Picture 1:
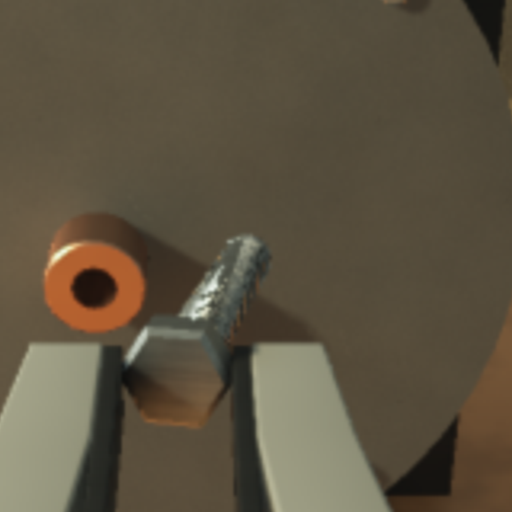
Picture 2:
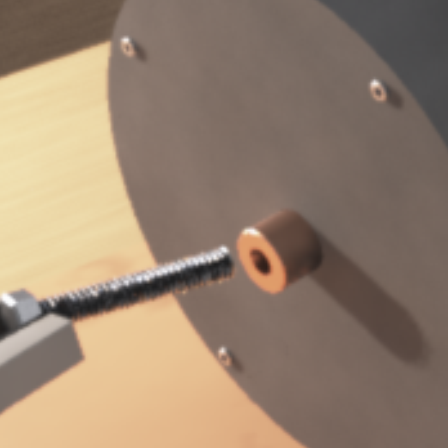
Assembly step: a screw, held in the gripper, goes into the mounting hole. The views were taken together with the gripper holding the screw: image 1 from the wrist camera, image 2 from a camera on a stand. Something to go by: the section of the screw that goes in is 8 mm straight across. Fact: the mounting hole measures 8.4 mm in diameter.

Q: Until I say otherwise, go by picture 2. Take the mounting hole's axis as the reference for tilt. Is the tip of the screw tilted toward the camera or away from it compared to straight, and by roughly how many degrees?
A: Toward the camera, 7°
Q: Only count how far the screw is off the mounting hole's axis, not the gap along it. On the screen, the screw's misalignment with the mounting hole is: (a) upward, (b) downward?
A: (a) upward
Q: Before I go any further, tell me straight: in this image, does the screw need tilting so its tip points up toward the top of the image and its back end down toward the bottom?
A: Yes
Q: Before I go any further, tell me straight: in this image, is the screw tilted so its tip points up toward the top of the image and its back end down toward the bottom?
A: No
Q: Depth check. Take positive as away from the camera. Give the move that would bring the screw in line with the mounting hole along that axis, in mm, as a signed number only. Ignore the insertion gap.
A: +31.6
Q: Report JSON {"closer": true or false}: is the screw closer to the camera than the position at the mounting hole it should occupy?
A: {"closer": true}
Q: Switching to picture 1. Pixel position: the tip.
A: (247,258)
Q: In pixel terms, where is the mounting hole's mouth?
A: (94,288)
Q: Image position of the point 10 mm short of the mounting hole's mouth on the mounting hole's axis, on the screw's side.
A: (90,314)
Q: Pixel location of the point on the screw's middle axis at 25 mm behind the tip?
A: (216,308)
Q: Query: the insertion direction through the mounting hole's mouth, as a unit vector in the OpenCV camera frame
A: [0.00, -0.49, 0.87]
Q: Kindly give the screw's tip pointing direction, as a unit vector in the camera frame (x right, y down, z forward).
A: [0.21, -0.34, 0.92]
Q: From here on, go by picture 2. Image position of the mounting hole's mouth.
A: (260,262)
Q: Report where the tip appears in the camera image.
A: (228,262)
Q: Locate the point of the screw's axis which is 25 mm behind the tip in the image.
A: (128,290)
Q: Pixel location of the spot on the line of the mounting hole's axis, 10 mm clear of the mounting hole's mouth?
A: (230,279)
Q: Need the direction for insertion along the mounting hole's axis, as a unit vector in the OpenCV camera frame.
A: [0.61, -0.41, 0.68]
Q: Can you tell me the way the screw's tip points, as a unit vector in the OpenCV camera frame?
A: [0.78, -0.23, 0.59]
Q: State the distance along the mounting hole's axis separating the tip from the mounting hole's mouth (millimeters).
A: 25.1
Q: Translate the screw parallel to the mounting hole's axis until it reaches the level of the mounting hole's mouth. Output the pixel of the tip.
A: (307,217)
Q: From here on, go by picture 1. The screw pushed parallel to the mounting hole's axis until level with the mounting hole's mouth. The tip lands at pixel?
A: (242,195)
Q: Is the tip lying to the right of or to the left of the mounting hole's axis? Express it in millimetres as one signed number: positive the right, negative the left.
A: 25.3
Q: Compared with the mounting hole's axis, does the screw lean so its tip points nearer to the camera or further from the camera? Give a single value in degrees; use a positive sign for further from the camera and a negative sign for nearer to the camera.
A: 8
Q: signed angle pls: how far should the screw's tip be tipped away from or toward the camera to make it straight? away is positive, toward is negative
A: -8°
